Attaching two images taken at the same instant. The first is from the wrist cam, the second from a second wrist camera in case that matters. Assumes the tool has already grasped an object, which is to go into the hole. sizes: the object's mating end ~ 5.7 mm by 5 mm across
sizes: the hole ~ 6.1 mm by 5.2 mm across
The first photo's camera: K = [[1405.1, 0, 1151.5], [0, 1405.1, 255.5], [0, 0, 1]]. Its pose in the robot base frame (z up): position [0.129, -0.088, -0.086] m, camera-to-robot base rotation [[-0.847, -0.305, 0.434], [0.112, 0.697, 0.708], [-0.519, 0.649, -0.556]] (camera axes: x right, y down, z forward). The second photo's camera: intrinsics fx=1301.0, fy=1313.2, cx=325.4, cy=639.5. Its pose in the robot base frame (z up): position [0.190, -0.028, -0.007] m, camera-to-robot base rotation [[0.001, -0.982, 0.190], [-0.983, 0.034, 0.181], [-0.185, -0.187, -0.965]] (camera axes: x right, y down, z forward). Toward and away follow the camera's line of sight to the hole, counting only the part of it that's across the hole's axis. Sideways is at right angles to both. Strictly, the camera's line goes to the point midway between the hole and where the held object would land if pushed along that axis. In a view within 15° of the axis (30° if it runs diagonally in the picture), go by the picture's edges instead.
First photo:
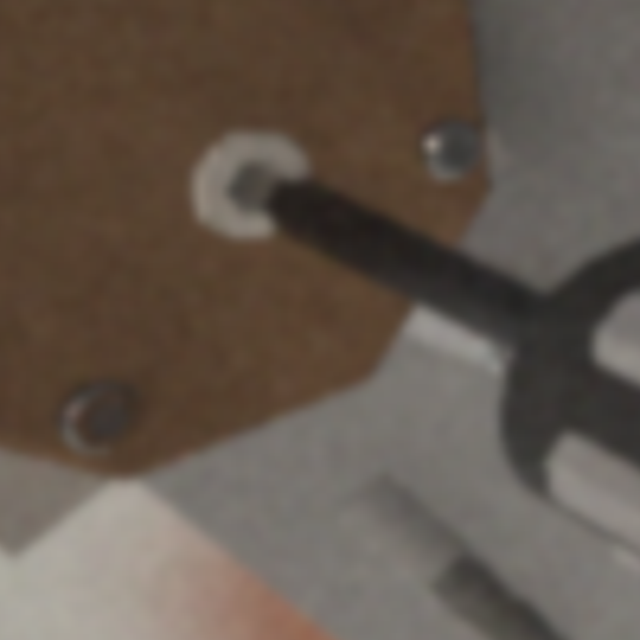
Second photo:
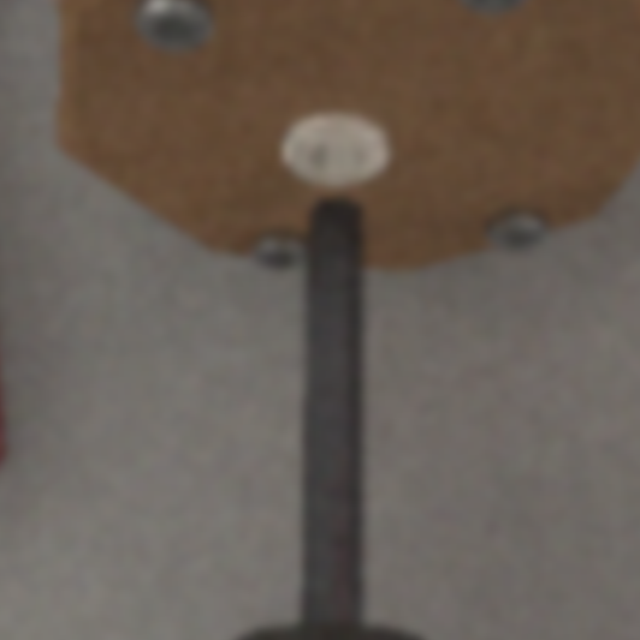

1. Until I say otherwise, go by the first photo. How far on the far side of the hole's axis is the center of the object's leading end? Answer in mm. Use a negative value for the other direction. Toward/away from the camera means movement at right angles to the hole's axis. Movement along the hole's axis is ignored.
0.0
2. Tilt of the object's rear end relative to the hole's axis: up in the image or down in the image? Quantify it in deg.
0 degrees
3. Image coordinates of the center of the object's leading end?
[290, 203]
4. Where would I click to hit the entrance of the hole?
[258, 186]
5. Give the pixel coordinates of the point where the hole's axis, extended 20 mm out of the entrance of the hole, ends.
[388, 251]
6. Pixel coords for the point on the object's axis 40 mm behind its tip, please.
[583, 350]
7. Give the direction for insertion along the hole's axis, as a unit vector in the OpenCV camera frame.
[-0.85, -0.31, 0.43]
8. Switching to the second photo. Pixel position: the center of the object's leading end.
[336, 207]
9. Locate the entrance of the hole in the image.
[336, 158]
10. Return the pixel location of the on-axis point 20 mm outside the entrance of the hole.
[336, 354]
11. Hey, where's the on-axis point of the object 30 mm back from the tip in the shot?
[333, 511]
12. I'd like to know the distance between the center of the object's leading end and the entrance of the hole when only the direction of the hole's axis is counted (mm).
5.2 mm
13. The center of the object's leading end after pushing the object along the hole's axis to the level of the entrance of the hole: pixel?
[336, 158]
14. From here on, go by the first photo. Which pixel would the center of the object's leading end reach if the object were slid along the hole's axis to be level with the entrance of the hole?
[258, 187]
